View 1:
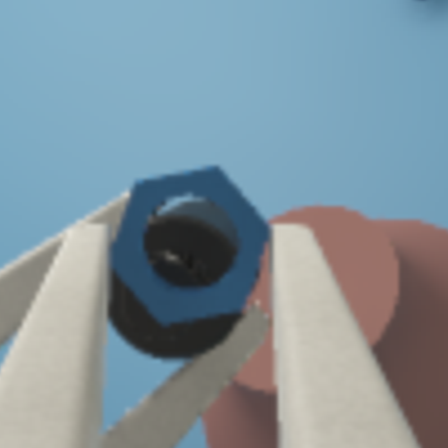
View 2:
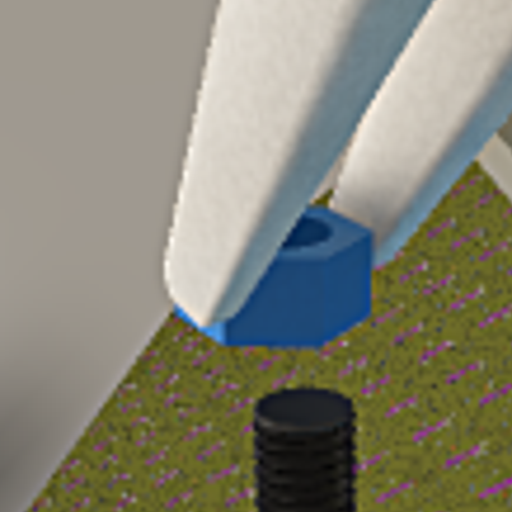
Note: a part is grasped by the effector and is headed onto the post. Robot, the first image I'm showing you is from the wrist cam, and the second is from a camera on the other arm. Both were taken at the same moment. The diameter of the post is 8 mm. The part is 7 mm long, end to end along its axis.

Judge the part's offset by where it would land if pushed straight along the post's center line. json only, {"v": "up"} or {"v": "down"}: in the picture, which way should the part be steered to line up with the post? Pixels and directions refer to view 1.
{"v": "down"}
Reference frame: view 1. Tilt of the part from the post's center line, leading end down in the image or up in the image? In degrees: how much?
up, 1°
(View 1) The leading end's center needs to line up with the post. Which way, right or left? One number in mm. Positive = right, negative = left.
-3.1
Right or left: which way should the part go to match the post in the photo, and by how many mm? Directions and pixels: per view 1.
Left, 3.1 mm
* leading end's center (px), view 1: (191, 241)
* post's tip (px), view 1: (161, 299)
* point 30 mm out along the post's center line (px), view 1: (131, 328)
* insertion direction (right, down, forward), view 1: [0.07, 0.03, 1.00]
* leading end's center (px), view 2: (273, 318)
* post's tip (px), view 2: (304, 406)
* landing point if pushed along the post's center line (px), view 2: (274, 375)
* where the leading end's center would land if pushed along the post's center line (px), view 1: (194, 239)
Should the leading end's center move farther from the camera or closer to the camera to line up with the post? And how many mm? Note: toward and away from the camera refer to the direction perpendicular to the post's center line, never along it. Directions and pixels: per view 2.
closer, 6.1 mm
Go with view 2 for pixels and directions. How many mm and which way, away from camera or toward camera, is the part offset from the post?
6.1 mm away from the camera.
